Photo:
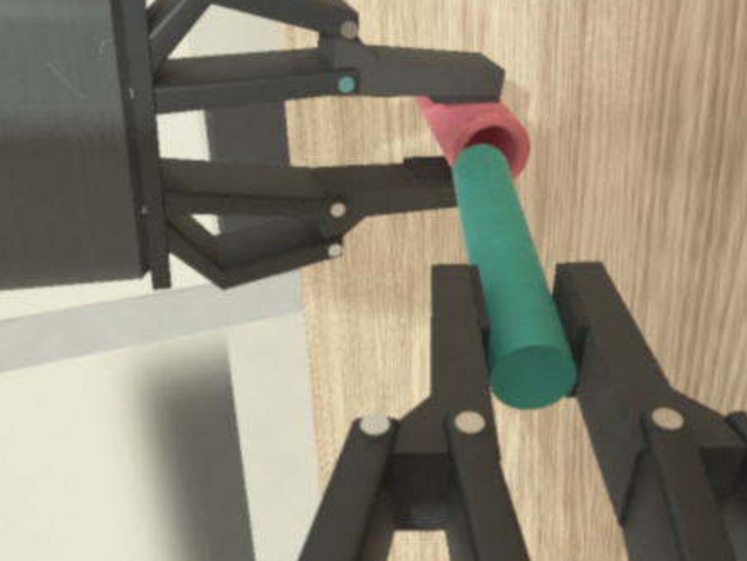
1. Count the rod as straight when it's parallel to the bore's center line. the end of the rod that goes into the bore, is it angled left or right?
right

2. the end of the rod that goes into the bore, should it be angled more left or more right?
left

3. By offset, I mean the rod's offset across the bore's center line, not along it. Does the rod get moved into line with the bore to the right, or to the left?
right

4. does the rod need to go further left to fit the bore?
no

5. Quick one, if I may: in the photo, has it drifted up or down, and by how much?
Down, 3.4 mm
